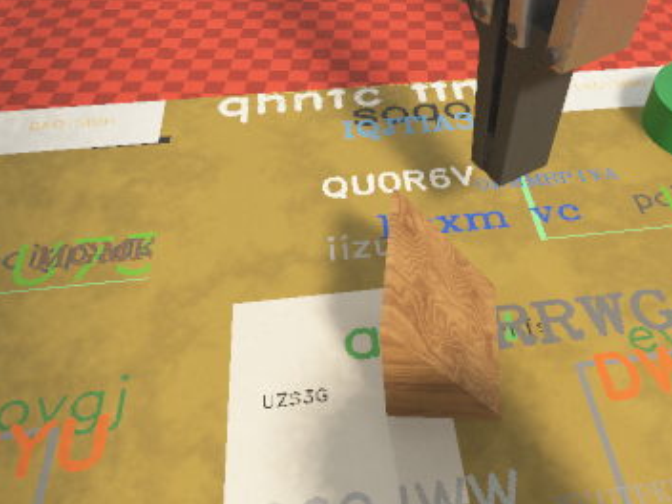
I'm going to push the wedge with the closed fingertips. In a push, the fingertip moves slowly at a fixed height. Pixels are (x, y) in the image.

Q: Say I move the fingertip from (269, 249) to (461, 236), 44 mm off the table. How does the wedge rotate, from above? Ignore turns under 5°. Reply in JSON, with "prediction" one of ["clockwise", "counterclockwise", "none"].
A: {"prediction": "clockwise"}
